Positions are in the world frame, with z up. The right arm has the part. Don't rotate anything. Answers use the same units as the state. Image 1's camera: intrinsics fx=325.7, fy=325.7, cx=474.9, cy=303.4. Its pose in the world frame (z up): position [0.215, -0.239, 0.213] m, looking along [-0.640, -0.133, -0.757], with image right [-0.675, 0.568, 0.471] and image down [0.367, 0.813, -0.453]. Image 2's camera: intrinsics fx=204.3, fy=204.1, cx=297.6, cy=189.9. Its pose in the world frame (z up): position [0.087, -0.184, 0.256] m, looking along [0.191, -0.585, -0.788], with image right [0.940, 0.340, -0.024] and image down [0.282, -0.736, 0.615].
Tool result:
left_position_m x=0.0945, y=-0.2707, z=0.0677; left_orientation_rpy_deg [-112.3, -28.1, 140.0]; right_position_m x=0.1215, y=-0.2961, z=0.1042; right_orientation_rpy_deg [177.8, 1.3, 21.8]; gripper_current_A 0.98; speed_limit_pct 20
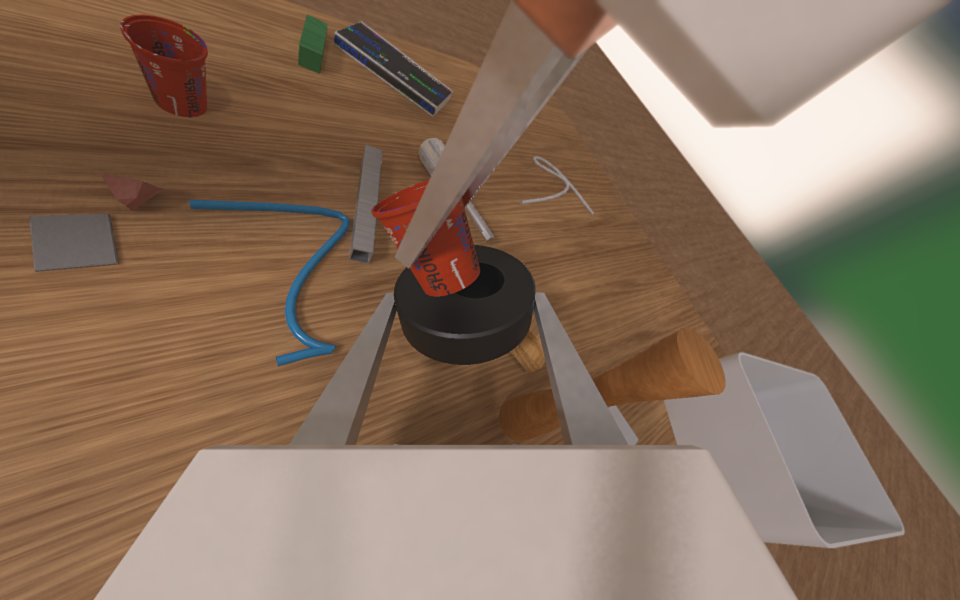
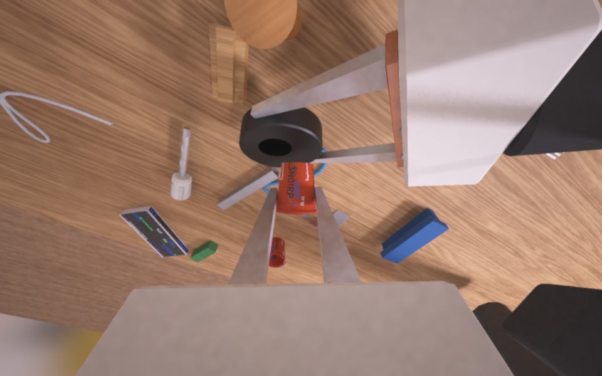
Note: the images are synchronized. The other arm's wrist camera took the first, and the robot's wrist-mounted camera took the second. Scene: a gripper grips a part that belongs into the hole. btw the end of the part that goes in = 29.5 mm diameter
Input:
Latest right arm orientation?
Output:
[177.8, 1.3, 21.8]

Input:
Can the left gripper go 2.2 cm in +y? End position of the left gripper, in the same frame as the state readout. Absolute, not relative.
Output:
x=0.0945, y=-0.2487, z=0.0677
